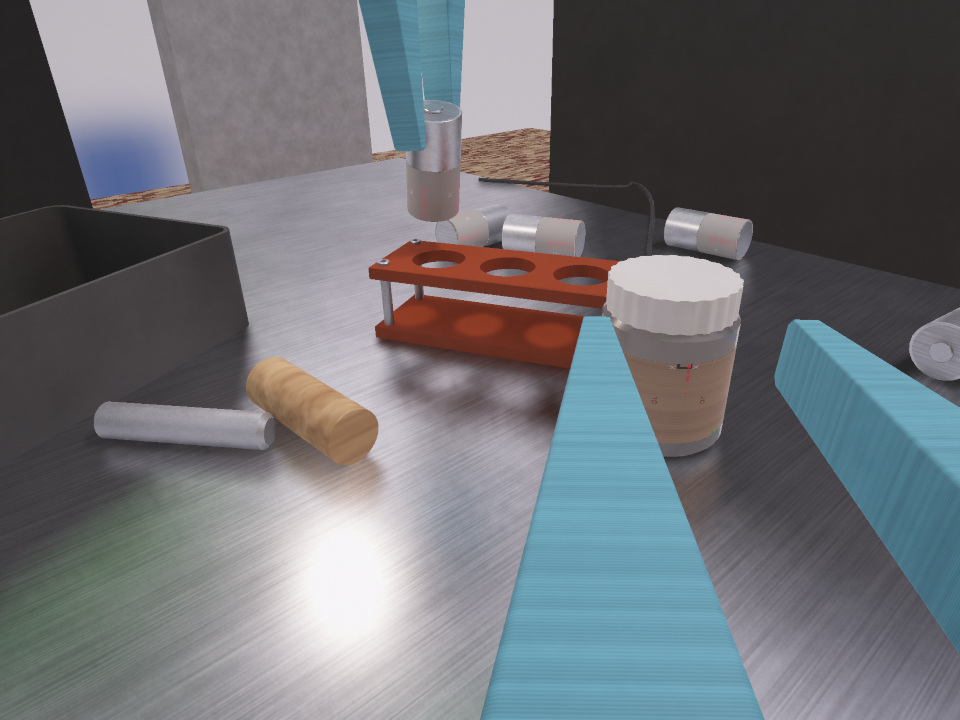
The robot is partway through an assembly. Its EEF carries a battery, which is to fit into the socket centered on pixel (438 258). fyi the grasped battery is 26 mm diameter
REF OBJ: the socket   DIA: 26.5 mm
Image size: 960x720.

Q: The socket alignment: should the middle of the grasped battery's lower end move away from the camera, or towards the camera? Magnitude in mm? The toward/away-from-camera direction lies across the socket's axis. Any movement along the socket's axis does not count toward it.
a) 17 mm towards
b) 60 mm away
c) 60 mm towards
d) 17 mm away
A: a

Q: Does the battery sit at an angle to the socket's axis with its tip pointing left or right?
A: Left

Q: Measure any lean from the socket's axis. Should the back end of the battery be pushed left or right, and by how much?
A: Left, 3°

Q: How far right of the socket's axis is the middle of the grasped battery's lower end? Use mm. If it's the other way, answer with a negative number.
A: -1

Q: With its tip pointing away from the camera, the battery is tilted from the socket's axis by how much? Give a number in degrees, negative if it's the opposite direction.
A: 14

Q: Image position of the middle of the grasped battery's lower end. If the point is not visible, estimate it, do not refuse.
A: [433, 209]

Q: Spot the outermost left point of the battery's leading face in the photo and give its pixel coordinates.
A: [407, 208]

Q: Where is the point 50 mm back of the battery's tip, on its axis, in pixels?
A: [433, 110]

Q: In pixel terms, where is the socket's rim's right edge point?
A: [465, 257]

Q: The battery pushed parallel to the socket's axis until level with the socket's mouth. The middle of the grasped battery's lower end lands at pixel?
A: [435, 247]

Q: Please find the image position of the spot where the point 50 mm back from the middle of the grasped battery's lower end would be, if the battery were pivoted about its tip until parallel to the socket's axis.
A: [427, 103]
